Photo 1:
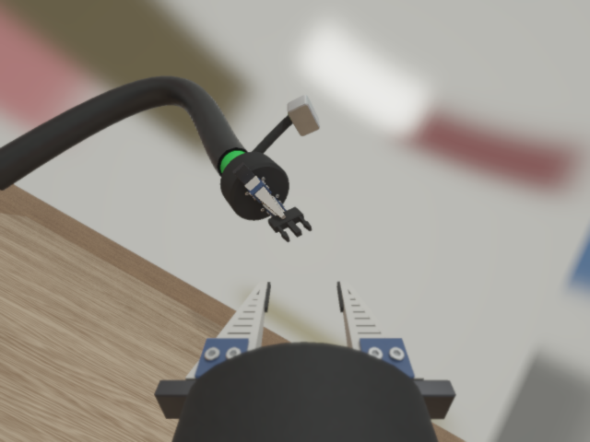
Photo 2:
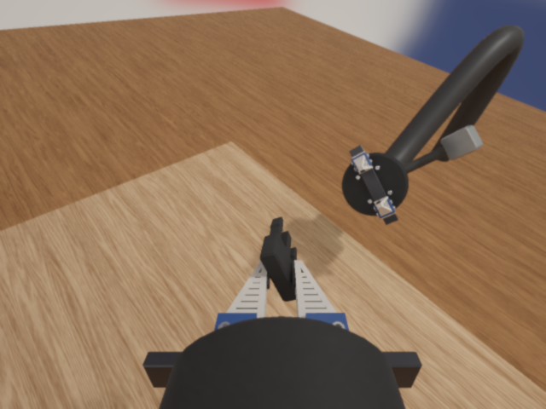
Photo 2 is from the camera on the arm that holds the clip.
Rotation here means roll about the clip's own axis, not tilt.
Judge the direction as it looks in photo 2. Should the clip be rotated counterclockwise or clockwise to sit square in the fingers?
Clockwise
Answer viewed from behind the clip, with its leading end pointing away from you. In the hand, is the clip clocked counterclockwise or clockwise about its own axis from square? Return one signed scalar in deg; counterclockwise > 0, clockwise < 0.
21
